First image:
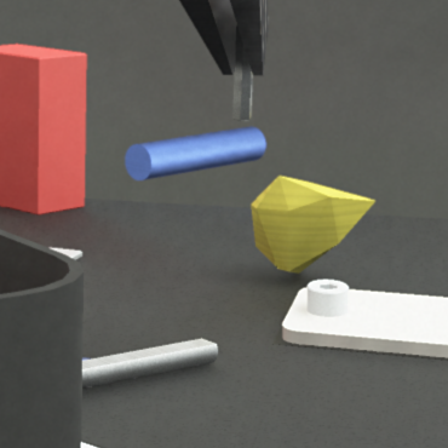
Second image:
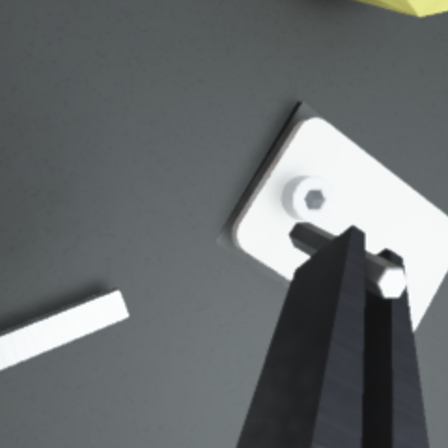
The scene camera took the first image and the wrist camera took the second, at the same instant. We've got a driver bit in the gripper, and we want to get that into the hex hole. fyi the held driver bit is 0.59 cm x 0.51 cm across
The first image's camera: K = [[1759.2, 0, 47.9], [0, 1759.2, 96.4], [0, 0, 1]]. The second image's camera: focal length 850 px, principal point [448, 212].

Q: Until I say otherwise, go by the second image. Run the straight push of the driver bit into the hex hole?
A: Not yet. Swing the driver bit's tail end 7.6° toward the top of the picture, pivoting on its leading end. Shift the driver bit 8.3 mm toward the top of the picture and 30.1 mm away from the viewer. Then push it straight in.
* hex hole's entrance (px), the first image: [327, 285]
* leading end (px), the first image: [241, 118]
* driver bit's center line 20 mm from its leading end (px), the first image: [244, 55]
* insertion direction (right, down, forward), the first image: [0.01, 0.98, 0.21]
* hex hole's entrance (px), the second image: [315, 199]
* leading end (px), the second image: [300, 234]
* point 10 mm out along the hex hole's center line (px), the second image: [332, 201]
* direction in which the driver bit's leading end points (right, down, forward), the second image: [-0.55, -0.20, 0.81]
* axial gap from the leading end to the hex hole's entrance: 57.1 mm
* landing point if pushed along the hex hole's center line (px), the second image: [203, 214]
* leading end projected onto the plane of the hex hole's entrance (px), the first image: [239, 299]

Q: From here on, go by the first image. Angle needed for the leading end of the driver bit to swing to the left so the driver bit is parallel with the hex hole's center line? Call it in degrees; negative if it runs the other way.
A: -1.9

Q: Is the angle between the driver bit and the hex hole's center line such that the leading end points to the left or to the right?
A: left
